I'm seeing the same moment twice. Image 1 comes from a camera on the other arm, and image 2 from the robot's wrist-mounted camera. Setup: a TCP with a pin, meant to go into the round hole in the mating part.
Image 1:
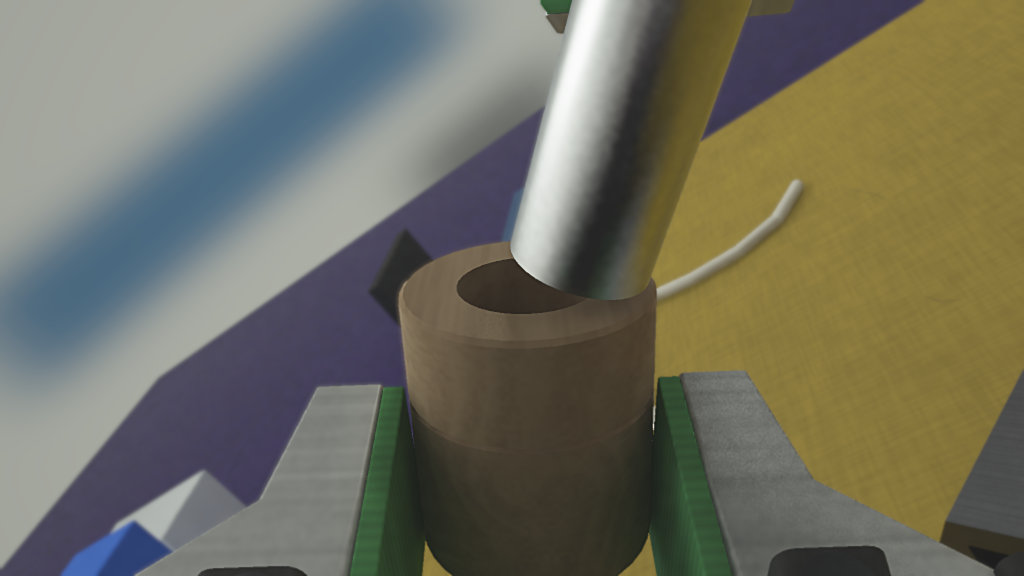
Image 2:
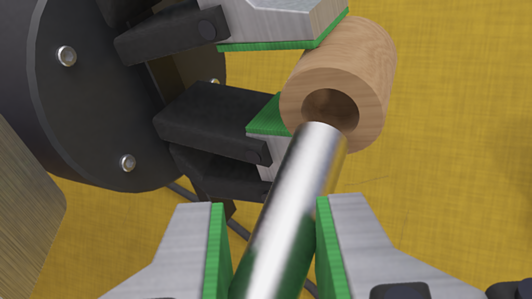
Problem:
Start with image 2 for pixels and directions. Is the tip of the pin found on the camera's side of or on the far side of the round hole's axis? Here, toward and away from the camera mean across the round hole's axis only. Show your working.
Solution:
Image 2: tip at (321, 140), round hole at (329, 114)
Image 1: tip at (580, 259), round hole at (526, 283)
Let g be the gap along the axis, d the offset away from image 2's camera, and s the offset to the right in image 2
s ≈ 0.3 mm
In image 2 it looks 5.3 mm out along the axis: 0.58 g + 0.81 d = 5.3
In image 1 it looks 1.7 mm out along the axis: 0.92 g - 0.19 d + 0.35 s = 1.7
Solving: g = 2.7 mm, d = 4.6 mm
Final answer: Far side
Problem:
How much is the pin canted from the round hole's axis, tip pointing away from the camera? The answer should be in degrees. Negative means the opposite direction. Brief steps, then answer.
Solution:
If it were straight, the pin would be seen about 39° from end-on
It's seen about 56° from end-on
Its back end leans 56 - 39 = 17° away from the camera, so its tip points towards the camera
Final answer: -17
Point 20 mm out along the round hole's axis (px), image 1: (516, 27)
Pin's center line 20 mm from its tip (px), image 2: (287, 230)
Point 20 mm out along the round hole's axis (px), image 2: (303, 182)
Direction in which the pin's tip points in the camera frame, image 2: [0.36, -0.79, 0.50]
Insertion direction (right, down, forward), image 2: [0.32, -0.61, 0.73]
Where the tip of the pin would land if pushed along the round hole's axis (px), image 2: (324, 132)
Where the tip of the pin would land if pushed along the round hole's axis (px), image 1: (580, 290)
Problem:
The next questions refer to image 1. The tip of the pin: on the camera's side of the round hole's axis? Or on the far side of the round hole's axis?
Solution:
Camera's side
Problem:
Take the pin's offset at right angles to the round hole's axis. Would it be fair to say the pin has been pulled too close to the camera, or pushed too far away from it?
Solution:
pulled
